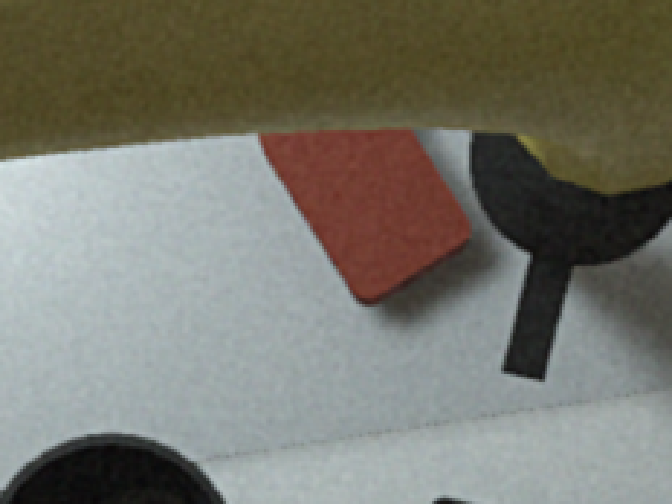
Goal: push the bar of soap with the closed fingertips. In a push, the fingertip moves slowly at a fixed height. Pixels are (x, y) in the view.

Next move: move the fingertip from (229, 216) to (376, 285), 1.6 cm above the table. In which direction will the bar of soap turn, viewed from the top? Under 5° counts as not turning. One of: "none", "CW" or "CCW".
CCW

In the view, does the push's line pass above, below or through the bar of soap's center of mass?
Below it

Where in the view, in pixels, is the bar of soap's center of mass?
(364, 187)

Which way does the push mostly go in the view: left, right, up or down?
right
